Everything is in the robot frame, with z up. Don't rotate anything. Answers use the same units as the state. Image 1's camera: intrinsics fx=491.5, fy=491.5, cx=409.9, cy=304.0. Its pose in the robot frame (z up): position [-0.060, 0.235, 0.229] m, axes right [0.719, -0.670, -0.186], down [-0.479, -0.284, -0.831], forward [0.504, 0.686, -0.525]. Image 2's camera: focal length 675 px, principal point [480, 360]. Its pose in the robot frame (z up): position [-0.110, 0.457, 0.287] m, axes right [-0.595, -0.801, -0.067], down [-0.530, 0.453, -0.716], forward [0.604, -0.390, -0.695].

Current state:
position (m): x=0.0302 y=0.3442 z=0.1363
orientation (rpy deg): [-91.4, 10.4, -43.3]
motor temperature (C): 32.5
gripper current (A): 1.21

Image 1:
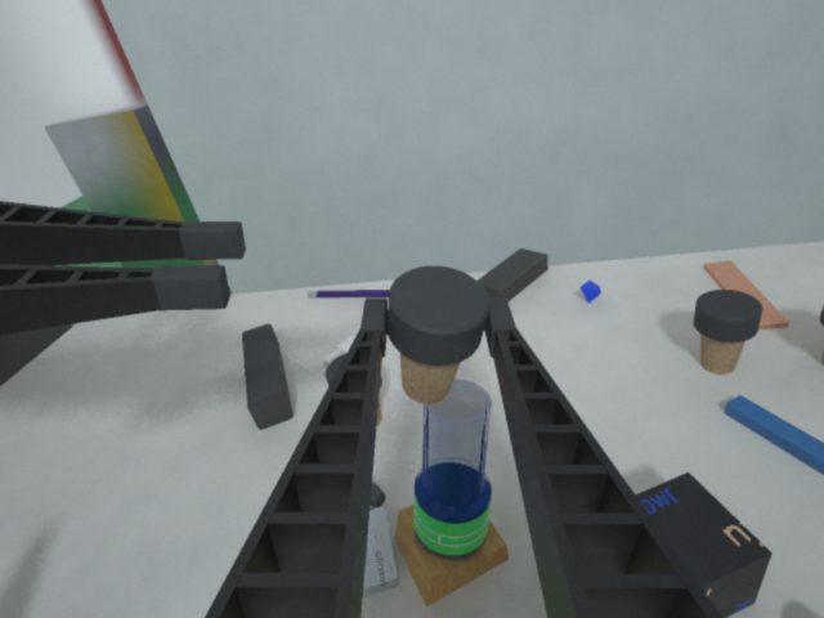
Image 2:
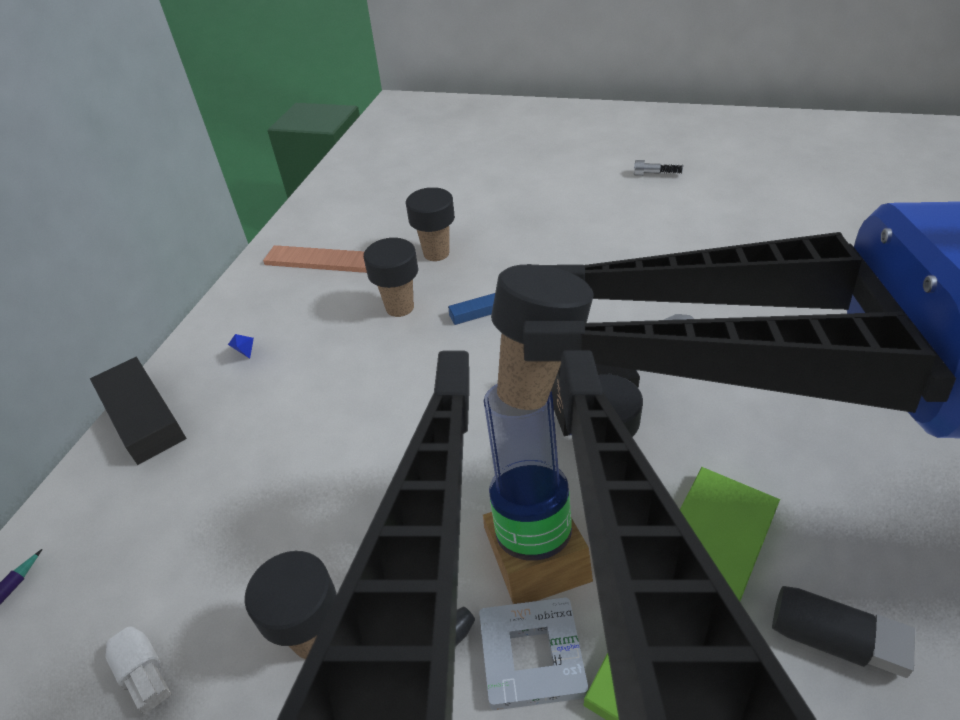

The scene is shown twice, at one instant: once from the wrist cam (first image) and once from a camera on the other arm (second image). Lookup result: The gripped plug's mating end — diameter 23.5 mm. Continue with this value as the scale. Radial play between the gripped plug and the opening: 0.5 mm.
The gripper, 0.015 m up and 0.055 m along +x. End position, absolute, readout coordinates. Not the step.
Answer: x=0.0852 y=0.3442 z=0.1513

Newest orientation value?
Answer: [-91.4, 10.4, -43.3]

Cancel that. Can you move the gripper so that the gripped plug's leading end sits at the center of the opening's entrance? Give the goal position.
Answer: x=0.0397 y=0.3390 z=0.1237
